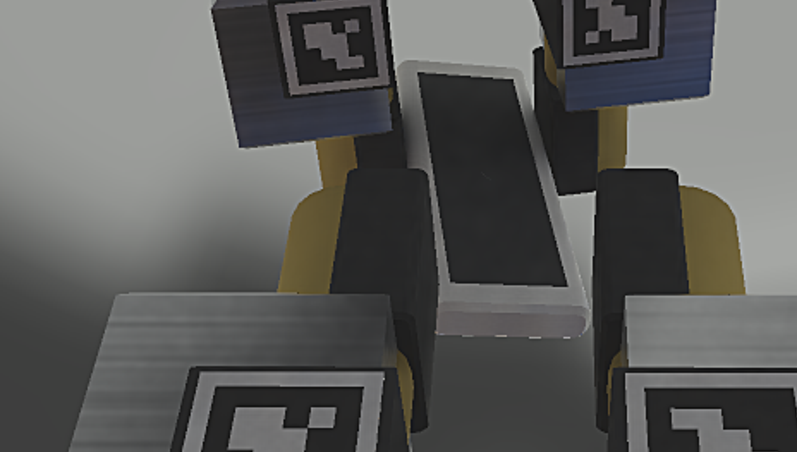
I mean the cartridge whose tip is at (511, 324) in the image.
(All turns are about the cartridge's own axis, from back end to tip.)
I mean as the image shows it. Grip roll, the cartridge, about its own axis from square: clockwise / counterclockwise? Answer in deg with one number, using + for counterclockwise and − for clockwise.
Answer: -12
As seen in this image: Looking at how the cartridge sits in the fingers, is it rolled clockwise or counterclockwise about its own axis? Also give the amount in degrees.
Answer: 12 degrees clockwise
